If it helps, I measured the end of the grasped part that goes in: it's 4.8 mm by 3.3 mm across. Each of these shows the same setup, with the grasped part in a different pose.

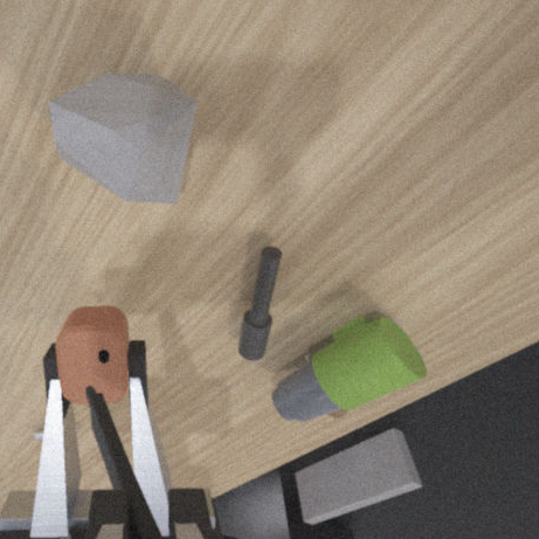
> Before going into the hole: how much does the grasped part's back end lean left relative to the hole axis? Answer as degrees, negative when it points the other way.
-16

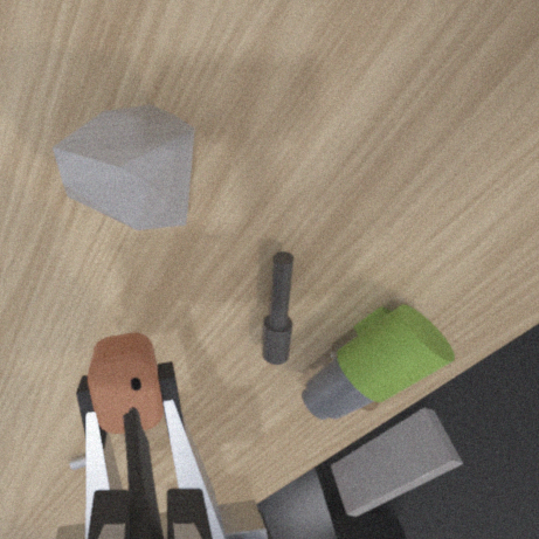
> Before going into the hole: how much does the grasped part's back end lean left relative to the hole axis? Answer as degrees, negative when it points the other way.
-3

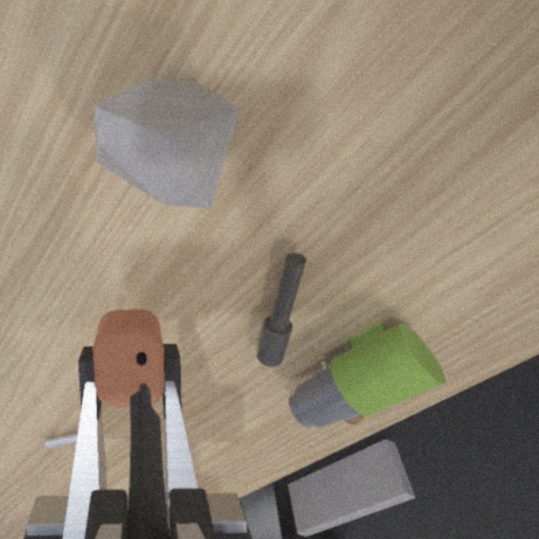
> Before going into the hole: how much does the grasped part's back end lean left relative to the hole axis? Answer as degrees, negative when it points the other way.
0

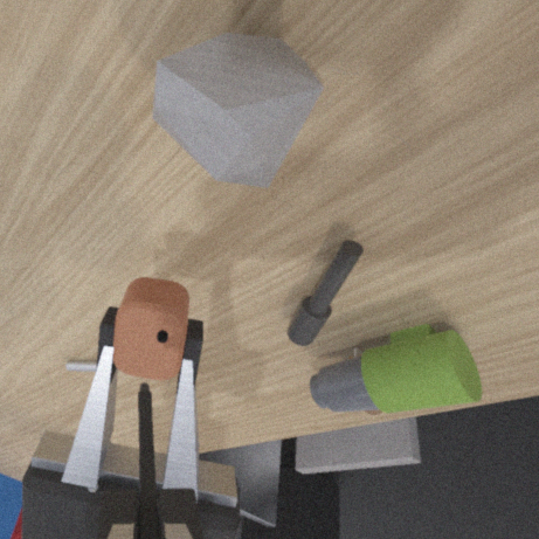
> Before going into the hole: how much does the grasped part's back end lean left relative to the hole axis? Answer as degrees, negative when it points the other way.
-7

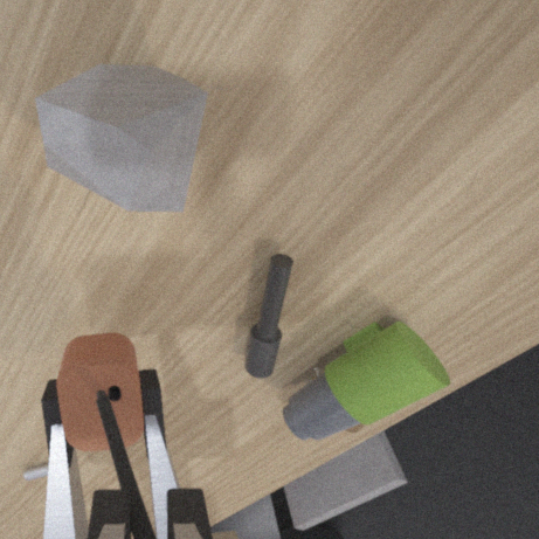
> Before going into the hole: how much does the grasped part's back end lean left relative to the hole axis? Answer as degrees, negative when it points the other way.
-9
